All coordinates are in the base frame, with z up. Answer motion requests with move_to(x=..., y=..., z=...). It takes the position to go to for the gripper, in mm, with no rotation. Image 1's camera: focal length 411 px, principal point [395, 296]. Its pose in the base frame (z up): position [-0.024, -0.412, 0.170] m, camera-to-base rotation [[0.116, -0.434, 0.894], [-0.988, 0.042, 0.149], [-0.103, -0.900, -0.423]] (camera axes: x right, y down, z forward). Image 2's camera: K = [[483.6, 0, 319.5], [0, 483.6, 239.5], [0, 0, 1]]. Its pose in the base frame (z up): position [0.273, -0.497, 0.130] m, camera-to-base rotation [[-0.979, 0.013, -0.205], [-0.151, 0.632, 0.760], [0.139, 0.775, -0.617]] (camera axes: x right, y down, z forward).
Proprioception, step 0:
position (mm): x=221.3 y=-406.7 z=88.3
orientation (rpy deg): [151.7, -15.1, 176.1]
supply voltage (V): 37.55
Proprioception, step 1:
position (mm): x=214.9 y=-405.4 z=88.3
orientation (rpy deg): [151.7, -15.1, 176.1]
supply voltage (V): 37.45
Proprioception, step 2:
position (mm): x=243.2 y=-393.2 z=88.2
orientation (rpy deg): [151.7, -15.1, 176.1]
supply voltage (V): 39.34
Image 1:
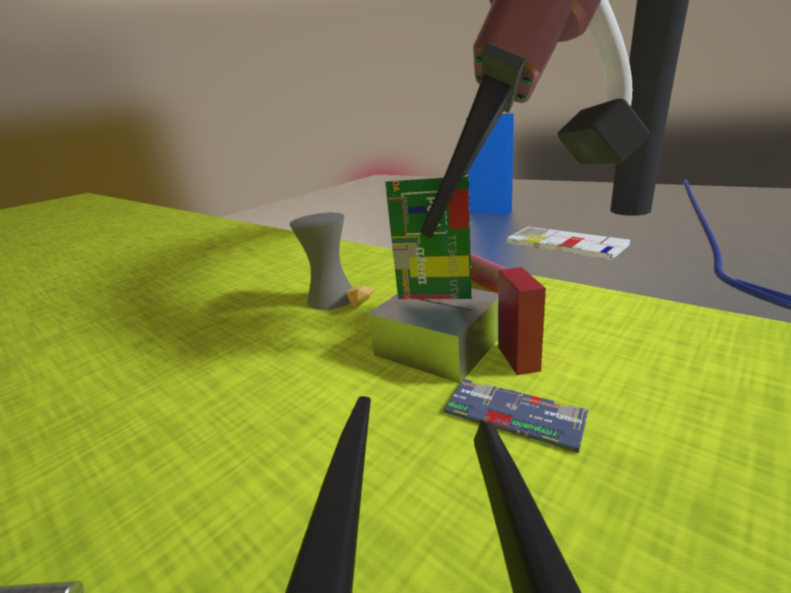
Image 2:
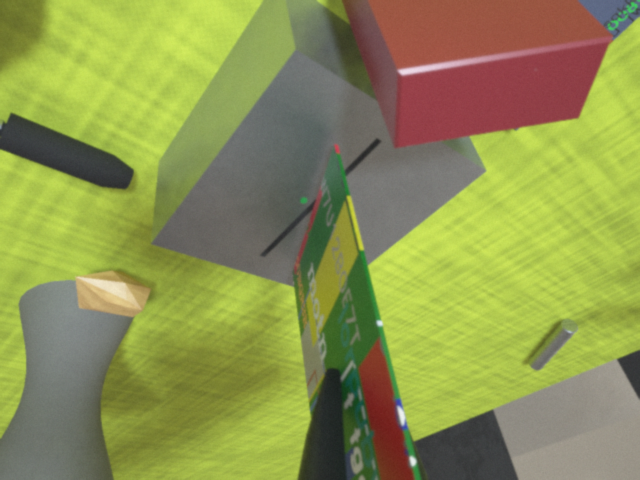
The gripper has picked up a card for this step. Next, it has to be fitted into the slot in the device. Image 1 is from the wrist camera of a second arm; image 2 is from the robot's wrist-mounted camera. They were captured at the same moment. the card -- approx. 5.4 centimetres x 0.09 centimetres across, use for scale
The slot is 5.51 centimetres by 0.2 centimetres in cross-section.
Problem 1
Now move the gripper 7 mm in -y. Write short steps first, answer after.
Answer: Now at x=243.2 y=-393.2 z=88.2
Move by x=0.0 y=-7.0 z=0.0
x: 243.2 + 0.0 = 243.2
y: -393.2 - 7.0 = -400.2
z: 88.2 + 0.0 = 88.2
=> move_to(x=243.2, y=-400.2, z=88.2)
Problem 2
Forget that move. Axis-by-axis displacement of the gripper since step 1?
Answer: x=28.3 y=12.2 z=-0.1
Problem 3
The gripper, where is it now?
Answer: x=243.2 y=-393.2 z=88.2
